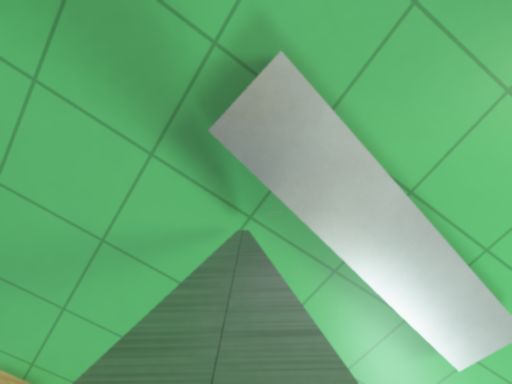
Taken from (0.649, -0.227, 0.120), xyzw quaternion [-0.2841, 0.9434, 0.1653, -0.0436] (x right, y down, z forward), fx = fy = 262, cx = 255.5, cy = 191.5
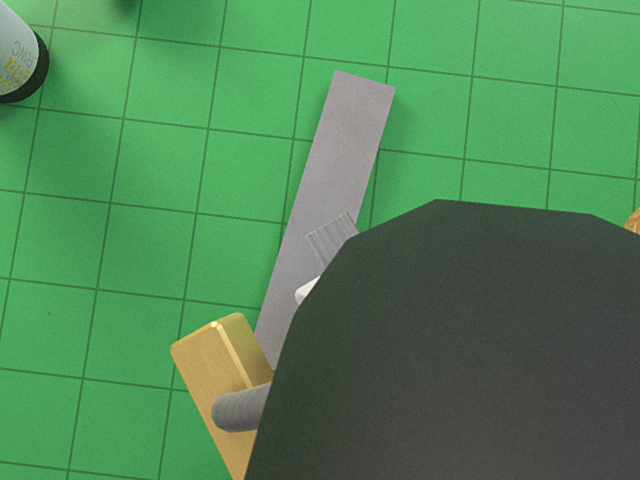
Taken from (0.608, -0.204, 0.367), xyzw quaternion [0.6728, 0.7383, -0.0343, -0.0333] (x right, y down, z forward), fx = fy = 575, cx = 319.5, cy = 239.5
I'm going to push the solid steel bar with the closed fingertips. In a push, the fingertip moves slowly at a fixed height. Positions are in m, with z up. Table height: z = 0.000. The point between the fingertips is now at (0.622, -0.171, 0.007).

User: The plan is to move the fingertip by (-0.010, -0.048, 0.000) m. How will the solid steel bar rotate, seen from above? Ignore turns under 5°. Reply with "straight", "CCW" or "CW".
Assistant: CW
